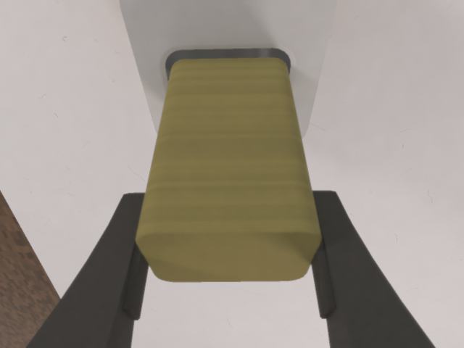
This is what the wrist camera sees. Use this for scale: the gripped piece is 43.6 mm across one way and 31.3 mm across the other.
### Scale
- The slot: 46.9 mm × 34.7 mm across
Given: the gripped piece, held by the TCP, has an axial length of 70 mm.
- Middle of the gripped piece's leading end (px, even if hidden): (229, 93)
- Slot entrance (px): (228, 90)
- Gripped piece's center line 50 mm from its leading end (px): (229, 196)
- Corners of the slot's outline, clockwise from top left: (161, 51), (293, 48), (283, 122), (176, 124)
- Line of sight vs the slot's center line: 36 degrees
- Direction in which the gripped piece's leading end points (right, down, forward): [0.00, -0.78, 0.63]
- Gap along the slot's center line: 0.2 mm
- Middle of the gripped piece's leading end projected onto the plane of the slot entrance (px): (229, 93)

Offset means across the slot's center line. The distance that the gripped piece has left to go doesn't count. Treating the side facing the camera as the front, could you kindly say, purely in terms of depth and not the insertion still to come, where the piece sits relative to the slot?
Behind it

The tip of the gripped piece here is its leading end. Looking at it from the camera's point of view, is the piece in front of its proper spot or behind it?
behind
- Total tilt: 0 degrees
